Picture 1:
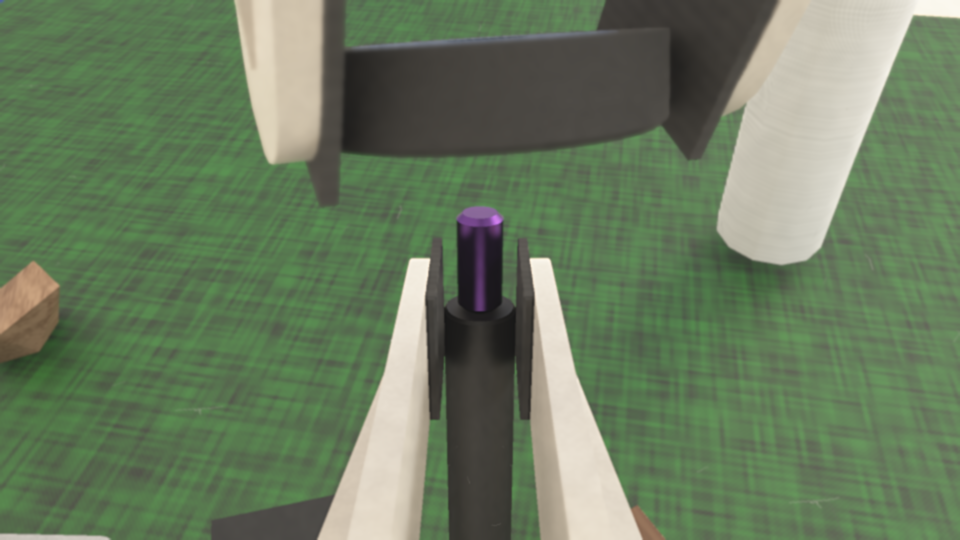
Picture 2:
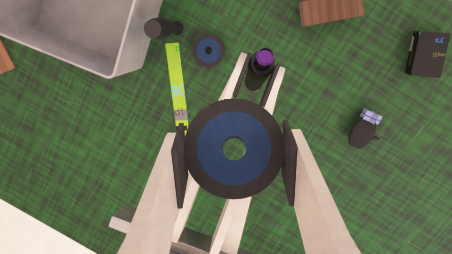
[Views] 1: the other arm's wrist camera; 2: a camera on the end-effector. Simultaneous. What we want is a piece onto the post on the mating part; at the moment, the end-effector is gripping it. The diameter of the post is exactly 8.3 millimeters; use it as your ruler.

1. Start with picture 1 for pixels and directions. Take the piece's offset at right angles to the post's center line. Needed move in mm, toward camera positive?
-44.5 mm

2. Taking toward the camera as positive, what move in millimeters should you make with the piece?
-44.5 mm

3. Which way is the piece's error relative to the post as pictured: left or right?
Right

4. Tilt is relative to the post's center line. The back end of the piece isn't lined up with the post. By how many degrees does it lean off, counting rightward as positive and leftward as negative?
-4°

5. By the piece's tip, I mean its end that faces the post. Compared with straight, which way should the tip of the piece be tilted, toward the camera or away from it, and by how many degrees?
Away from the camera, 7°
